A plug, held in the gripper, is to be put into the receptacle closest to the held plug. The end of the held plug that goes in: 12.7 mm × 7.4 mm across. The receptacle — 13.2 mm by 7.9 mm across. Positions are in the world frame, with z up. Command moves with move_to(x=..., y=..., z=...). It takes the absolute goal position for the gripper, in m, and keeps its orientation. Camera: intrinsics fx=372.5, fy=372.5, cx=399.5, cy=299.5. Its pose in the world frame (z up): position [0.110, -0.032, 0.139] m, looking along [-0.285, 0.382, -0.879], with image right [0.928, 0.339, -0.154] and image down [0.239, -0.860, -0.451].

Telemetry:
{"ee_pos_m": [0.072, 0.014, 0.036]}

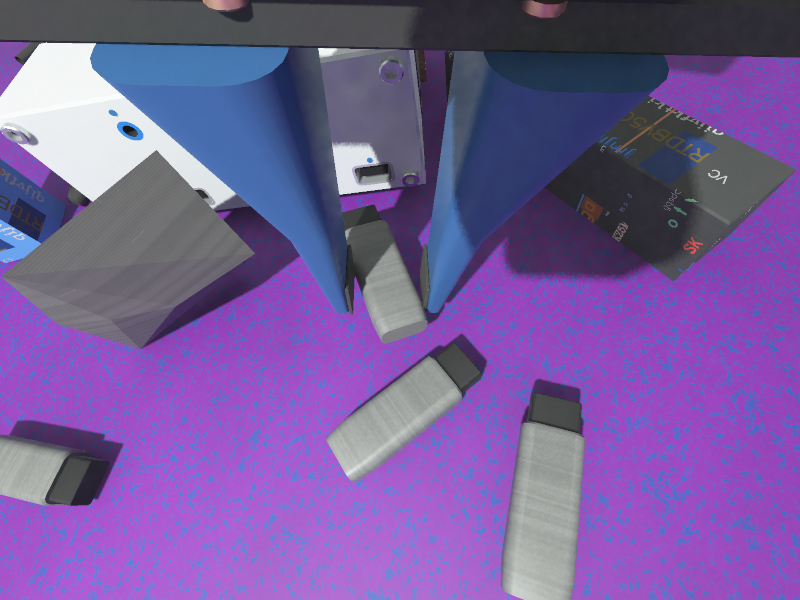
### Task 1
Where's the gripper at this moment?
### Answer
[0.072, 0.014, 0.036]
